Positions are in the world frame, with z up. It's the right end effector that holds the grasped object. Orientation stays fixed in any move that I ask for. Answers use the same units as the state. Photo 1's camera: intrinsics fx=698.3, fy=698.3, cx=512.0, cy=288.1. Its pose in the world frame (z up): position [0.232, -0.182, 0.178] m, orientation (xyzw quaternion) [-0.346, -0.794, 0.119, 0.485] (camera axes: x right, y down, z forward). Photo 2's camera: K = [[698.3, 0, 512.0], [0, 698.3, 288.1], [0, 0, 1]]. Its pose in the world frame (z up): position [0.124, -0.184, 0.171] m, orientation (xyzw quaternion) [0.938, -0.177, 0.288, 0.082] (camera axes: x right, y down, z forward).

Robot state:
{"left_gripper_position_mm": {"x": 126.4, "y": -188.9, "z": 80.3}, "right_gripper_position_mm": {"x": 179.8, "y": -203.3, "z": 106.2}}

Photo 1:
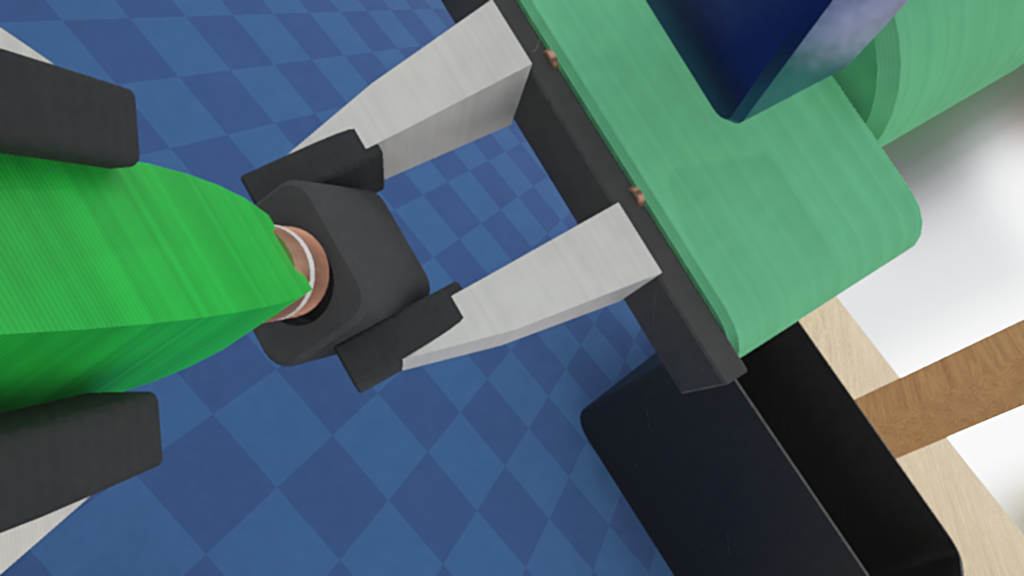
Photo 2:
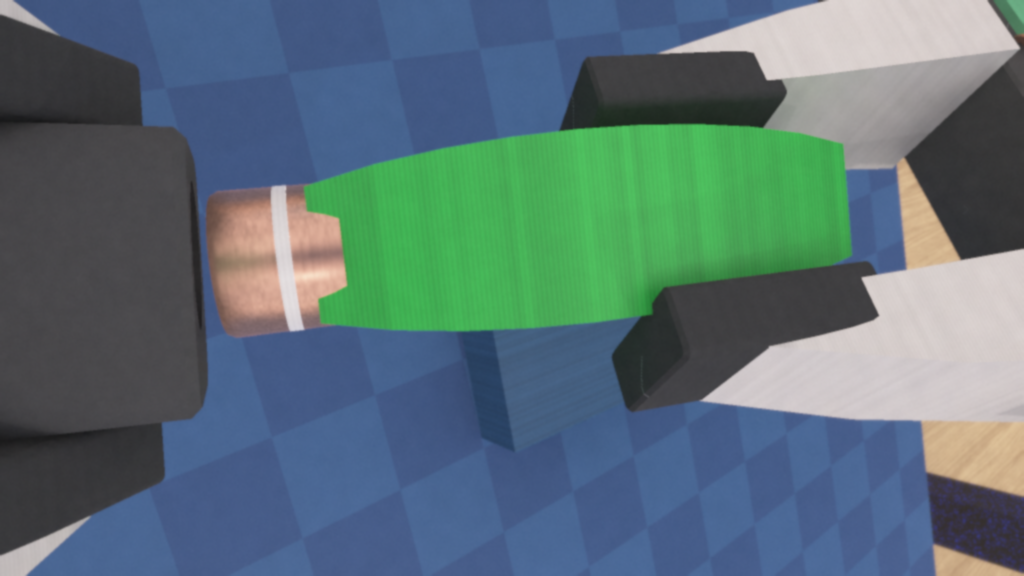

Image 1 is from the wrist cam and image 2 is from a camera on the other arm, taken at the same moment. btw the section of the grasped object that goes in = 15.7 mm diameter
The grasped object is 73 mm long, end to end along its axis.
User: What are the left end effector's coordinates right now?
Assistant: {"x": 126.4, "y": -188.9, "z": 80.3}

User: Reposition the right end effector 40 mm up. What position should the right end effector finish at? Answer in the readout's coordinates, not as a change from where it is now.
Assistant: {"x": 179.8, "y": -203.3, "z": 146.2}

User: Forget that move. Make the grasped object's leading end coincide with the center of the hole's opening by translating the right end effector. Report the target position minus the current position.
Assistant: {"x": -1.6, "y": 1.7, "z": -1.9}
